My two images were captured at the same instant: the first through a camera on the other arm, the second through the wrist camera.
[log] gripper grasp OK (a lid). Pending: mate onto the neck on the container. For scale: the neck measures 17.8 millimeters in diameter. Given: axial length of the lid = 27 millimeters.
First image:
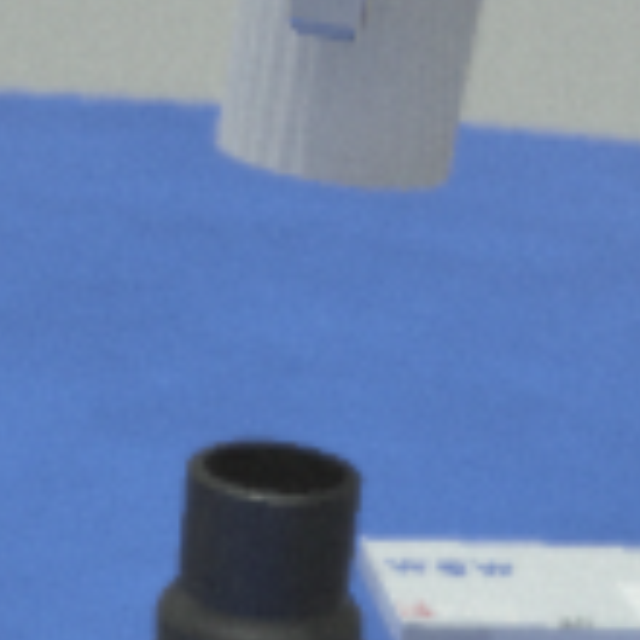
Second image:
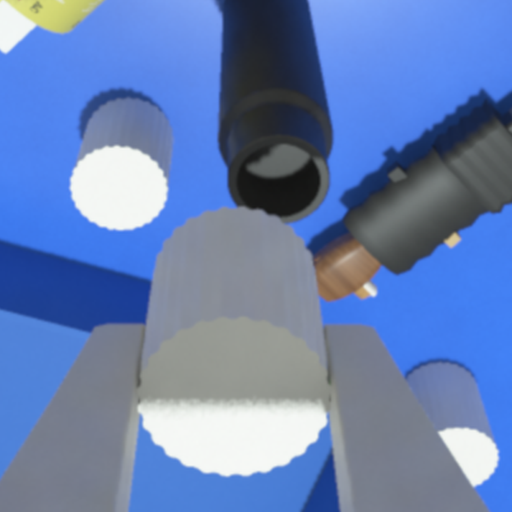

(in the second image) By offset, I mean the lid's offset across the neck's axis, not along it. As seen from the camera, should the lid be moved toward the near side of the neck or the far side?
far

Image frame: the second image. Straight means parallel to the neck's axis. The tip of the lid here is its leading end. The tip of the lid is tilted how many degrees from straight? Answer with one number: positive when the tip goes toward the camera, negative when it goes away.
-3°

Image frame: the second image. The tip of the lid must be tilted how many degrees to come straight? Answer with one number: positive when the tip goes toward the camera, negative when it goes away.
+3°

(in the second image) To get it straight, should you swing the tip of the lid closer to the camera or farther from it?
closer

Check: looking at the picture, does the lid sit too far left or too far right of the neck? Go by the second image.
Too far left

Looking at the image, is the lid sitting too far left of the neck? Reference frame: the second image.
Yes

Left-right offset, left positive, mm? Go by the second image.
7 mm
